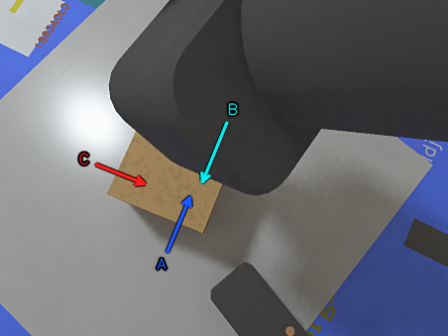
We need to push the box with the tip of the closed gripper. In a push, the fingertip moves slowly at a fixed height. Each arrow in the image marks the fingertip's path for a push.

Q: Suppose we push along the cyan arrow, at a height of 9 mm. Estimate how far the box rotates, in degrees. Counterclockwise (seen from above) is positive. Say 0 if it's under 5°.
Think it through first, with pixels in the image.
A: The push goes from [226, 122] to [202, 181].
In the image, it goes mostly down.
The center of mass is at [175, 181]. Projected to the push's height, it's at [178, 185].
The push's line passes right of the center of mass.
Pushing down, right of the center of mass, turns it clockwise.
Answer: -38
